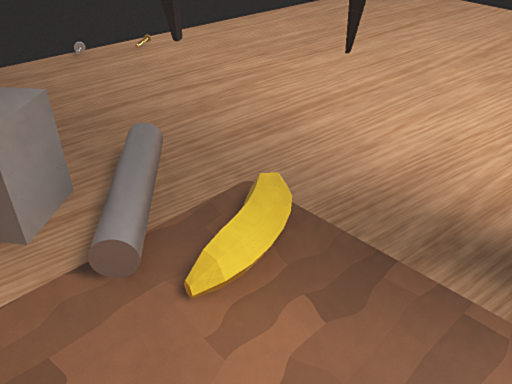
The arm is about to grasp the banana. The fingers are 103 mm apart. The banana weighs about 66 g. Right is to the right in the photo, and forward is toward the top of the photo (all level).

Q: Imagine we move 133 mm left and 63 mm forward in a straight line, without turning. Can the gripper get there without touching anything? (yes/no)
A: yes
